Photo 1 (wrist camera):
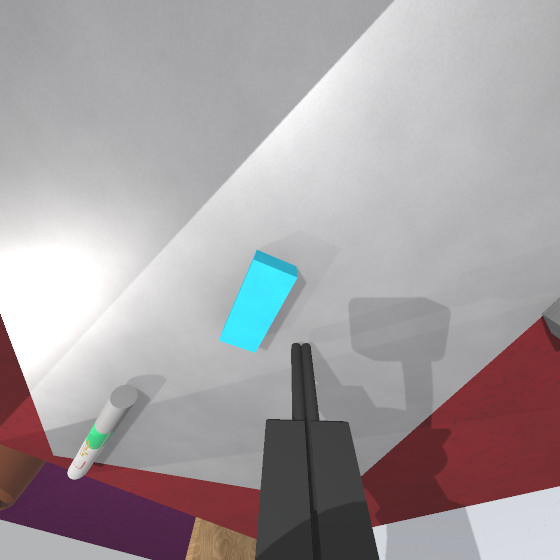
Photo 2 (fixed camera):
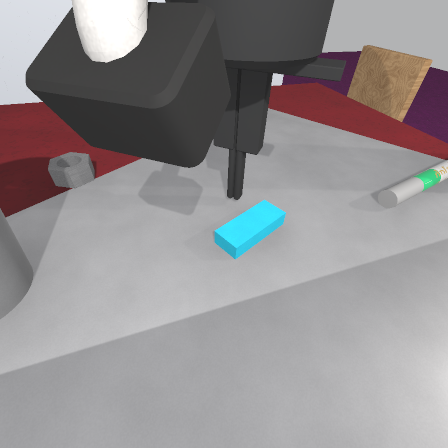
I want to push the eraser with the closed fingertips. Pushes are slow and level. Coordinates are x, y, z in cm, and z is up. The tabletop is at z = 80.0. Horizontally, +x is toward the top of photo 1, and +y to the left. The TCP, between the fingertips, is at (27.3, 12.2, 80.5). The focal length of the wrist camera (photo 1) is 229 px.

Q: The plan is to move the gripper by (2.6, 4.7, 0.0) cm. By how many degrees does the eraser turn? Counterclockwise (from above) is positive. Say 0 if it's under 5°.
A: -56
